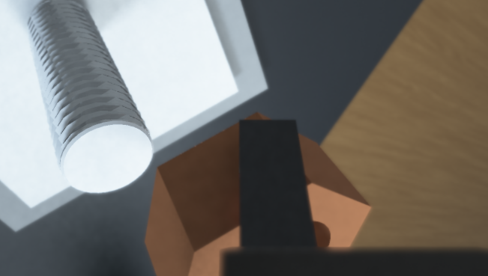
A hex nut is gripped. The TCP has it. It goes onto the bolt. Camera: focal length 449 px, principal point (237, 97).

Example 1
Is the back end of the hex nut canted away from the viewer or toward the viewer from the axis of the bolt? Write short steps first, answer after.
If it were straight, the hex nut would be seen about 53° from end-on
It's seen about 55° from end-on
Its back end leans 55 - 53 = 2° away from the viewer, so its leading end points toward the viewer
=> Away
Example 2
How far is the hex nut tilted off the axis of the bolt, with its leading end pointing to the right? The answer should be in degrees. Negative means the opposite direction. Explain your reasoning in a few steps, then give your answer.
Leading end at (232, 189)
10 mm back along its center line: (252, 223)
If it were straight, that would be at (253, 222)
The difference has a component of 1.1 px to the left
At about 4.77 px/mm, that's 1.1 / 4.77 = 0.2 mm
Its back end leans asin(0.2 / 10) = 1° that way, so its leading end points to the right
=> +1
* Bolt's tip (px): (109, 159)
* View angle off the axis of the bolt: 43°
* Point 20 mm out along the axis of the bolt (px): (131, 218)
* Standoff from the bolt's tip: 24.1 mm
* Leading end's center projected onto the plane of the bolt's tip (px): (193, 127)
